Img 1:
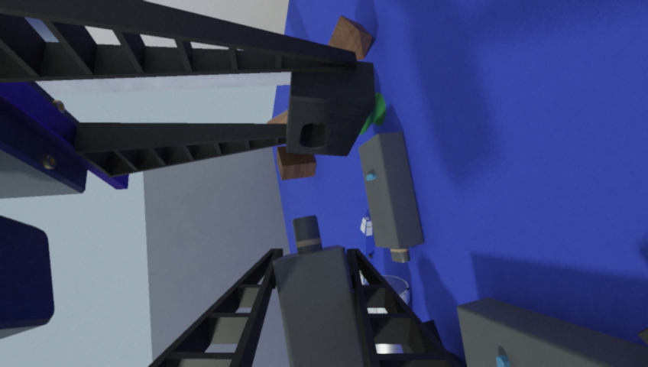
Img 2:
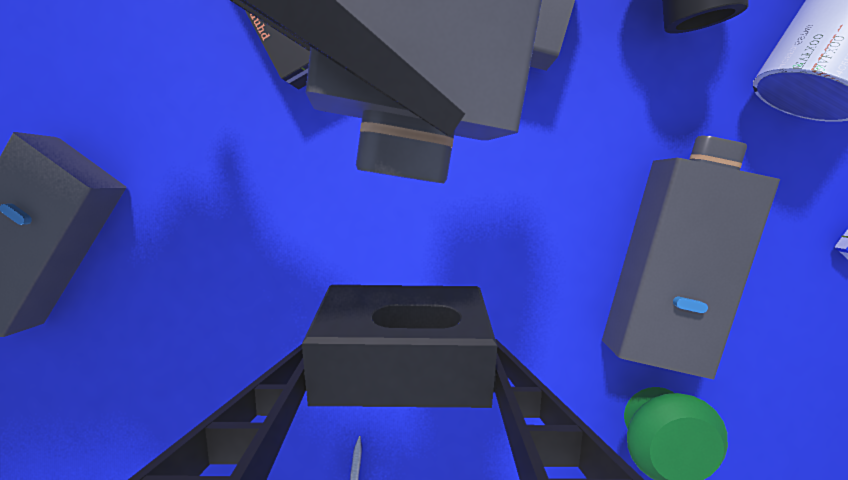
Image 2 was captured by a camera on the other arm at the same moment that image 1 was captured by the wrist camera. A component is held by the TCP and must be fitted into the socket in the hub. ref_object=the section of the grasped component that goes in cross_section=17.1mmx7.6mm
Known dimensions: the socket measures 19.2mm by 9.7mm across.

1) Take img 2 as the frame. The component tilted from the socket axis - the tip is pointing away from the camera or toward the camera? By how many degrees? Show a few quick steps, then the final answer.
If it were straight, the component would be seen about 79° from end-on
It's seen about 91° from end-on
Its rear end leans 91 - 79 = 12° away from the camera, so its tip points toward the camera
=> 12° toward
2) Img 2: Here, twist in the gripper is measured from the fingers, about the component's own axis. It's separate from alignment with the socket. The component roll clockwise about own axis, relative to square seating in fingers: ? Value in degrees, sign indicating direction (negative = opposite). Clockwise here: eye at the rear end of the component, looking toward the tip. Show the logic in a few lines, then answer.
Across its tip, its midline runs from (357, 170) to (443, 183)
Square in the fingers, that would run from (357, 170) to (442, 183)
So it's rolled about 1° clockwise
=> 1
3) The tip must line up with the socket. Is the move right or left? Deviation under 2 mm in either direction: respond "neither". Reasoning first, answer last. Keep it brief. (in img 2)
Tip at (401, 177), socket at (416, 315)
Gap along the axis ≈ 30.7 mm
Pushed straight in, it lands at (401, 322)
Its miss has a component of 14.7 px left
Scale that way ≈ 4.7 px/mm
Offset = 14.7 / 4.7 = 3.1 mm
=> Right
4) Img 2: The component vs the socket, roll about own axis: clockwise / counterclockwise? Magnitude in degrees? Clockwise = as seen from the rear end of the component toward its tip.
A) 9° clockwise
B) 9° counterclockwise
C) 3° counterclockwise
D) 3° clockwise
B
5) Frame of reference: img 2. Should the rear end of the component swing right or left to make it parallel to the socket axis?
Left
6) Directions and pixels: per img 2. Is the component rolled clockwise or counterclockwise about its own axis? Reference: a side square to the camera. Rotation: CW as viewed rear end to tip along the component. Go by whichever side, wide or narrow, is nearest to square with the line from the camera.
Counterclockwise
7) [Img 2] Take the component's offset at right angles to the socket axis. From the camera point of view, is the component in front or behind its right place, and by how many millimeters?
In front, 2.8 mm
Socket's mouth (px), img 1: (314, 136)
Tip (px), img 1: (305, 218)
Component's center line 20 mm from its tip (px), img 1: (316, 283)
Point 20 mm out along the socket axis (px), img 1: (313, 189)
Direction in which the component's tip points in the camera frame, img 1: [-0.18, -0.97, 0.16]
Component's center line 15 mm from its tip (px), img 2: (413, 94)
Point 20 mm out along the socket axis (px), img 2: (417, 227)
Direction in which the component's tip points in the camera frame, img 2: [-0.15, 0.98, 0.12]
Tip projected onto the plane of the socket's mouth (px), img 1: (307, 132)
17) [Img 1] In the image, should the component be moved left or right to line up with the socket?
Right
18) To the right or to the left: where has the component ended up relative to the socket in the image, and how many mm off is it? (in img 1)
To the left, 2.6 mm
